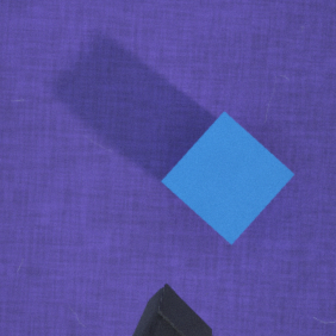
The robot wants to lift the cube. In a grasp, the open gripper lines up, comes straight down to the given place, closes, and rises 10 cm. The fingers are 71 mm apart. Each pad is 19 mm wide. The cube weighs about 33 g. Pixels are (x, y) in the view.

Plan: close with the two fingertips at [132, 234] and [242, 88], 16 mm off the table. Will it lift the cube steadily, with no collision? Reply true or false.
true
